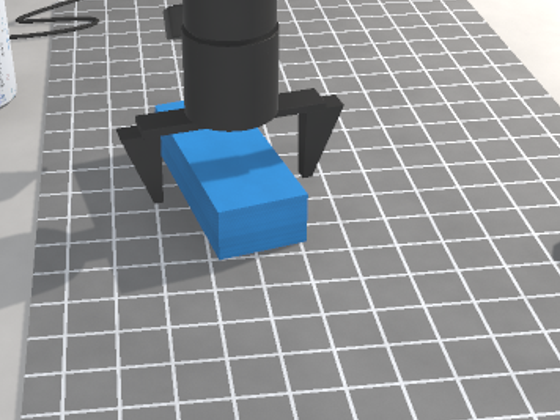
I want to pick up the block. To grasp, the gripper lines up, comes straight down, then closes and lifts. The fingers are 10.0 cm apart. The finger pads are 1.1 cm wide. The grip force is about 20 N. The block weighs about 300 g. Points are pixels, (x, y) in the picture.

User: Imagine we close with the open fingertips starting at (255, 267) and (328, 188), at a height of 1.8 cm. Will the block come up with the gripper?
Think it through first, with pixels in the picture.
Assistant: Way in: clear.
The fingers overlap it by 1.9 cm from their tips.
They meet a corner or a slope.
That's too steep for friction to hold.
Answer: No.
